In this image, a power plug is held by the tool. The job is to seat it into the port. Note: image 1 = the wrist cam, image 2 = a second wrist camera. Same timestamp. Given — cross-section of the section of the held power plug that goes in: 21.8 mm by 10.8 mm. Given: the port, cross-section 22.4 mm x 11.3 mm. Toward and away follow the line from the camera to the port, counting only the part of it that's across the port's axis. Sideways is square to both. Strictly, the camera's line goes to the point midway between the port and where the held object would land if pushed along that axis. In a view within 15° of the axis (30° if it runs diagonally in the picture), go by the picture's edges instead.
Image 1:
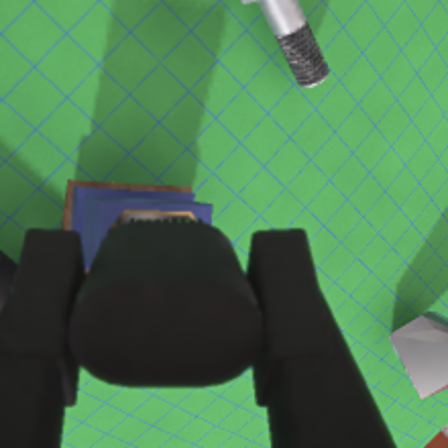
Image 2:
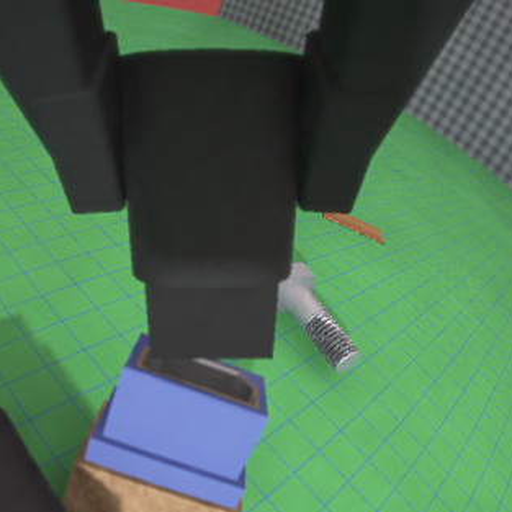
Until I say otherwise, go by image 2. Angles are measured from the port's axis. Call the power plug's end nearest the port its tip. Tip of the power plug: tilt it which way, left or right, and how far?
19° to the left

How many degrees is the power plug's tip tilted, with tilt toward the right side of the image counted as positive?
19°

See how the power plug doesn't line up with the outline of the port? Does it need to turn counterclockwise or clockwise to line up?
clockwise

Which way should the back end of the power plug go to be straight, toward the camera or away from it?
Away from the camera, by 11°.

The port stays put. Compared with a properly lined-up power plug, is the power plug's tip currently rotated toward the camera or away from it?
The tip is rotated 11° away from the camera.
